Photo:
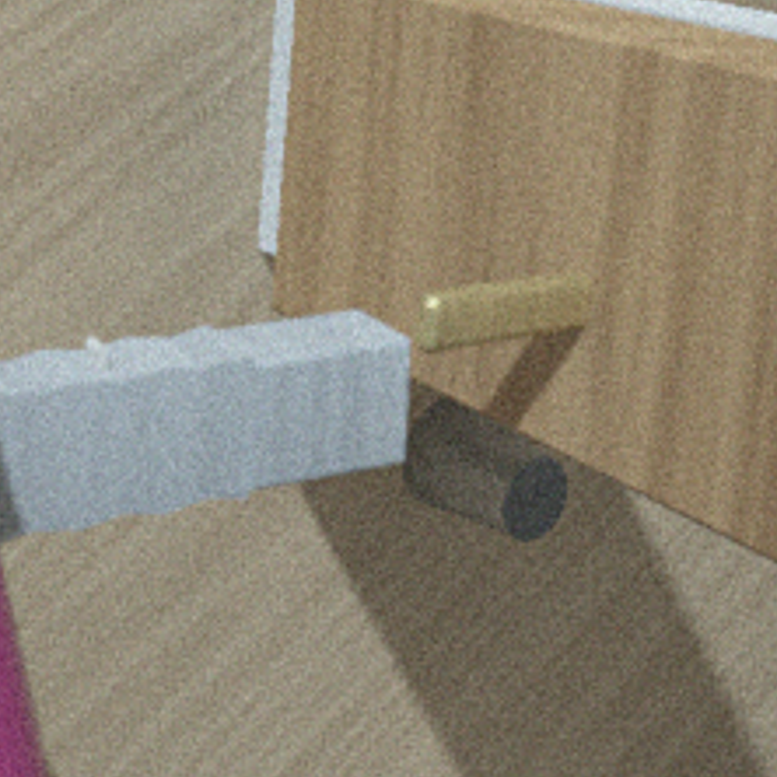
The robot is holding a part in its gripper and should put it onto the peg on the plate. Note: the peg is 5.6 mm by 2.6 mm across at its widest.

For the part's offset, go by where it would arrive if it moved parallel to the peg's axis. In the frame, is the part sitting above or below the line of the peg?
Below
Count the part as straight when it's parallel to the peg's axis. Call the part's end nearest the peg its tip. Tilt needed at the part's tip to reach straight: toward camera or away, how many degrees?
Away, 7°
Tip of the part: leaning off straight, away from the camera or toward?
Toward
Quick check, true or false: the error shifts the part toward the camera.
True
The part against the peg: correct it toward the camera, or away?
away
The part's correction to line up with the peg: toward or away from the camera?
Away
